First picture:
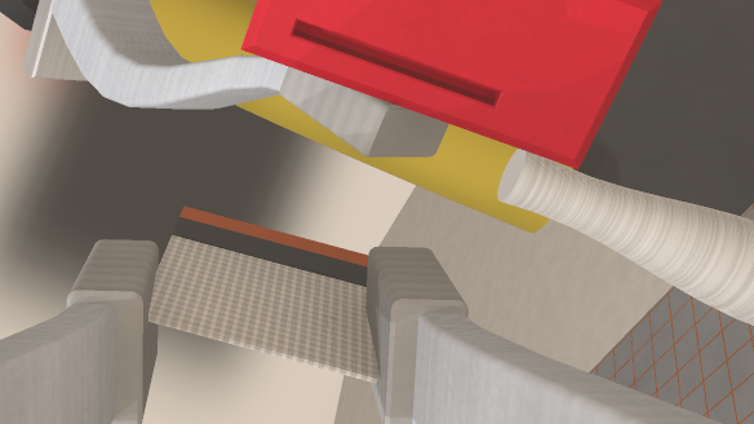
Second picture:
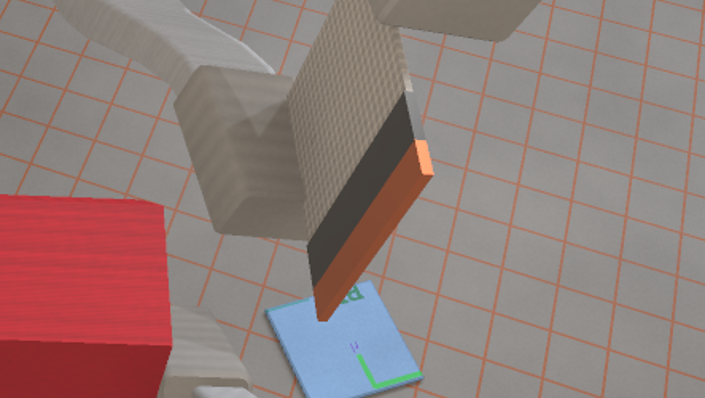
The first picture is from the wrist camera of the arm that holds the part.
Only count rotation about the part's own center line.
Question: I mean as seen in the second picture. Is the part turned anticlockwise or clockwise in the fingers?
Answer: Anticlockwise
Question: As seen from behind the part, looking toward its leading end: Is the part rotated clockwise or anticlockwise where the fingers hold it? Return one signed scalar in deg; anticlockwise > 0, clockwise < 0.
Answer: -12
